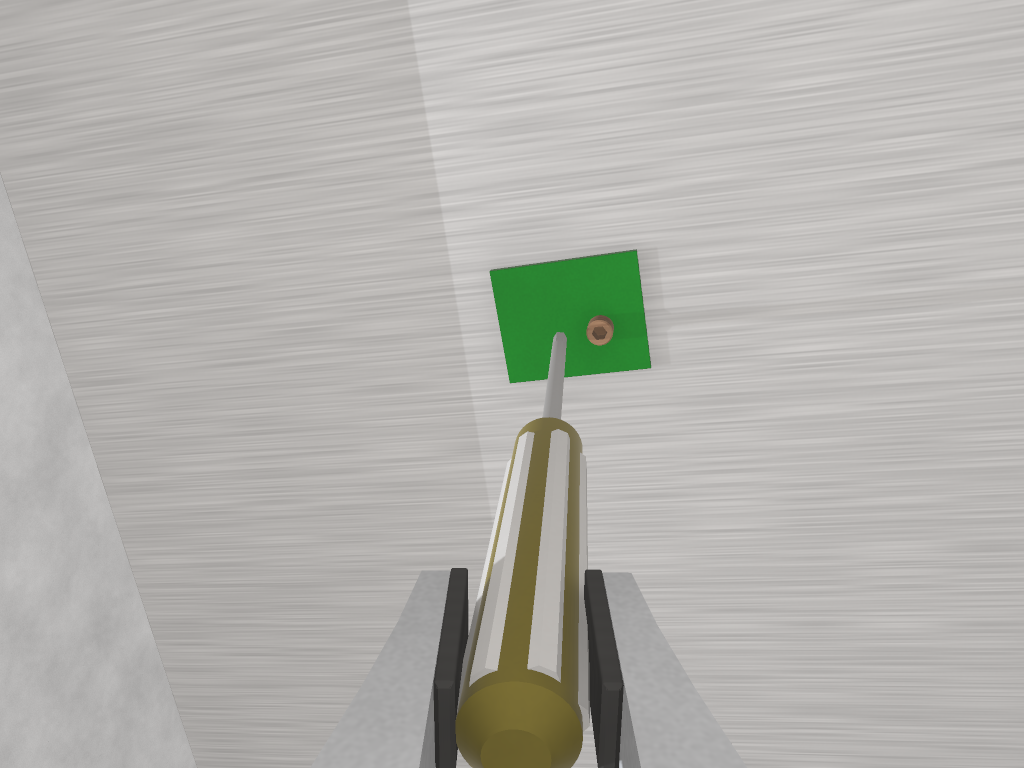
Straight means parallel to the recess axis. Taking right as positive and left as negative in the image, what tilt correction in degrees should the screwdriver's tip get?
4°
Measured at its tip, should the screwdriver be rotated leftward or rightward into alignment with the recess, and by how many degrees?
Rightward, 4°
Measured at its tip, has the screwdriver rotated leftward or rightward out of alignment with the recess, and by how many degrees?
Leftward, 4°
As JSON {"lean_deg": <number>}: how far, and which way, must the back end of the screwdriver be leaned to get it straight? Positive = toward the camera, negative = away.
{"lean_deg": -3}
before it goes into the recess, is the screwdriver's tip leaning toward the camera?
no
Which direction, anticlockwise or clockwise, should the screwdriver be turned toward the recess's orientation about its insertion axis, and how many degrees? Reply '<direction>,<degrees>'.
anticlockwise,10
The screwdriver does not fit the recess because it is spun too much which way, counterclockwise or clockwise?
clockwise
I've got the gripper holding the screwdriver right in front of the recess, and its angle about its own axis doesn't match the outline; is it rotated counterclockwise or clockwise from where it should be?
It's rotated 10° clockwise from where it should be.
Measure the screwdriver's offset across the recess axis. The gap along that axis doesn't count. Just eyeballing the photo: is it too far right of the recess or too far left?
It's too far left.
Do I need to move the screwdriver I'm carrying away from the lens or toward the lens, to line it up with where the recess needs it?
I need to move it toward the lens.
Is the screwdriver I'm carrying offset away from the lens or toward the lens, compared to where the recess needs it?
It's offset away from the lens.
